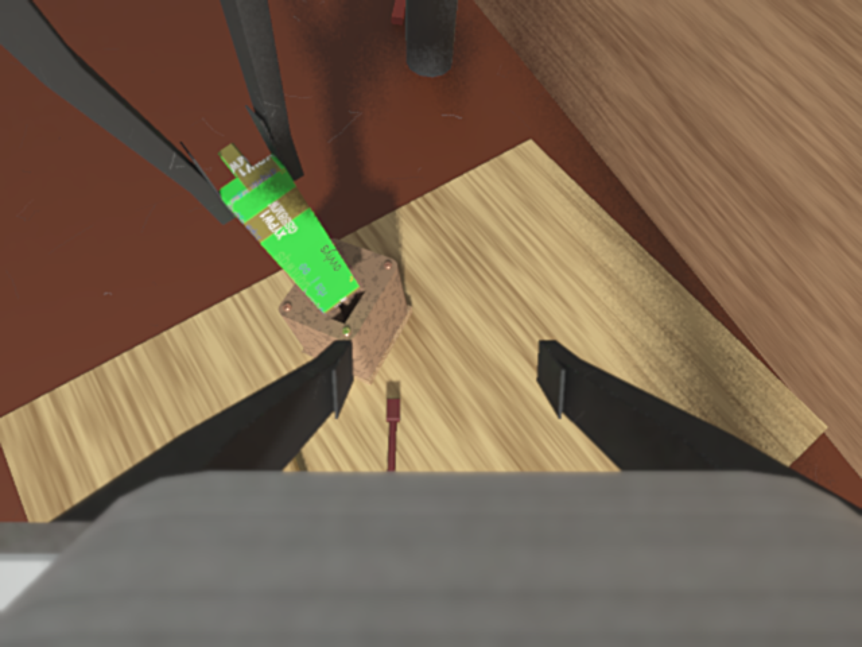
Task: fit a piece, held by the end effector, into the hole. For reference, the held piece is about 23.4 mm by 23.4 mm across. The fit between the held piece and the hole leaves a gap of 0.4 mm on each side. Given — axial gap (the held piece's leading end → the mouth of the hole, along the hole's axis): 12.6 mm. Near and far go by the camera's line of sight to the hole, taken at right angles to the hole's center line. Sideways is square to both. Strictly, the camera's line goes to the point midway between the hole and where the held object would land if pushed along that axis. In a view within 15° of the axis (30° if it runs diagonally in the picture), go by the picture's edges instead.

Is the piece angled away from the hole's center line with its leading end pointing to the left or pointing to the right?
right

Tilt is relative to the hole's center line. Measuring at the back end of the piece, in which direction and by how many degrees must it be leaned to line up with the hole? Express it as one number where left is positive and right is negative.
-6°

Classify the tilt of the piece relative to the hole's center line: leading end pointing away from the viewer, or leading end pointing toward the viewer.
away

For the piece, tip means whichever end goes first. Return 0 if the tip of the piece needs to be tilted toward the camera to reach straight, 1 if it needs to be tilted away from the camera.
0

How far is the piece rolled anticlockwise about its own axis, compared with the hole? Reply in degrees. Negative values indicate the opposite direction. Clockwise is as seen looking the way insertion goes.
-27

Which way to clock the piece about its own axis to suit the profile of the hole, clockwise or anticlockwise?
anticlockwise
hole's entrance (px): (337, 299)
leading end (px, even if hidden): (331, 287)
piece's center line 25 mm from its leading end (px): (314, 265)
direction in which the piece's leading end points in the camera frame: [0.14, 0.36, 0.92]
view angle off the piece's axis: 32°
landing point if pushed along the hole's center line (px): (336, 299)
